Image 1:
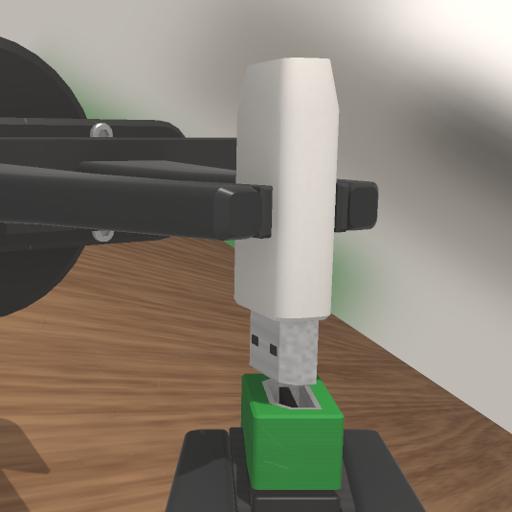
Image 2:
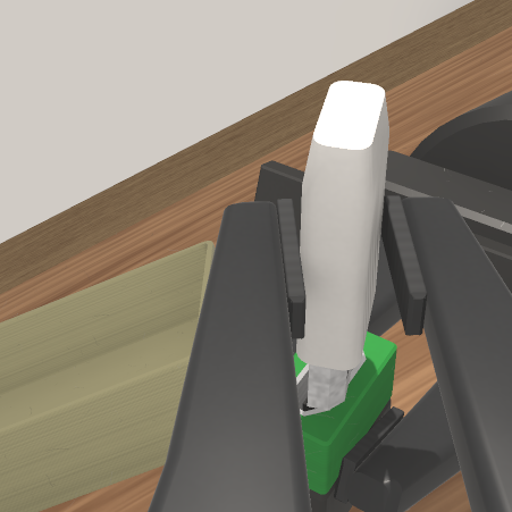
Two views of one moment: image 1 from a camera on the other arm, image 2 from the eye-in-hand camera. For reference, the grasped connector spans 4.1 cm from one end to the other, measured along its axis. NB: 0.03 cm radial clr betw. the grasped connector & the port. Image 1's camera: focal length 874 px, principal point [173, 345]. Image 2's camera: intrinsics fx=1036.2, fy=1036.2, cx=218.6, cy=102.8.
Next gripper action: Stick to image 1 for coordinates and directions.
Twist the grasped connector 18° clockwise, as seen from its tail end. Move the grasped connector 1.6 mm right and 0.8 mm towards the camera. Then push it straight in.
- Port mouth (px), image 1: [289, 392]
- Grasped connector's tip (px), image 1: [278, 373]
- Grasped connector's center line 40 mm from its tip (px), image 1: [286, 71]
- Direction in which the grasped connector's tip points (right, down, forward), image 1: [0.00, 0.97, 0.23]
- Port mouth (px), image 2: [327, 374]
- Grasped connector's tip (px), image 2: [333, 371]
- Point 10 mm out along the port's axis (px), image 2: [330, 320]
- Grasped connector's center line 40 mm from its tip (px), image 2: [349, 121]
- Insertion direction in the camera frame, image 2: [0.02, 0.84, 0.54]
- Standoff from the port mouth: 2.3 mm
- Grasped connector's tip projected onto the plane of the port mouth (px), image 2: [333, 383]
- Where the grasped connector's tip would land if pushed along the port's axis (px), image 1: [277, 390]

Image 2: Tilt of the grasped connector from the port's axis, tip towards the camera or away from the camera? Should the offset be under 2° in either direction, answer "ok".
ok
